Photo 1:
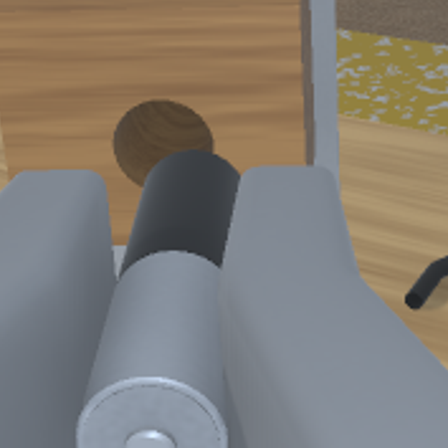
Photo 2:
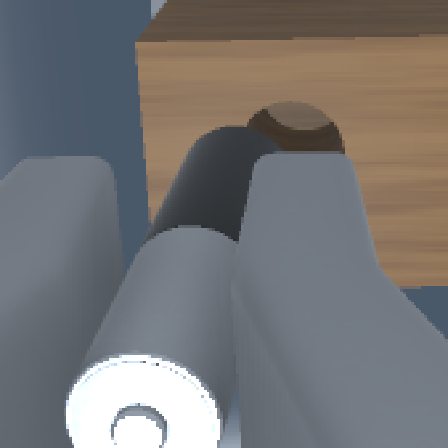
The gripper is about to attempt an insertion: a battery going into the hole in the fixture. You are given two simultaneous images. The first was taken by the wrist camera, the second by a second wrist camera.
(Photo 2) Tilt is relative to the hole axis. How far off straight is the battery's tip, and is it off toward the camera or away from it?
3°, toward the camera
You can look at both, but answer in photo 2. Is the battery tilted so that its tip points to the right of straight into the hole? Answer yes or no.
yes
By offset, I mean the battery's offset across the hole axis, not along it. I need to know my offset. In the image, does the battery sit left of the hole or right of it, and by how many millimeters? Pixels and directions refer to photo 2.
Left of it, 4.6 mm
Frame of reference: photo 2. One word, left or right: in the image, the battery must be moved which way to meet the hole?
right
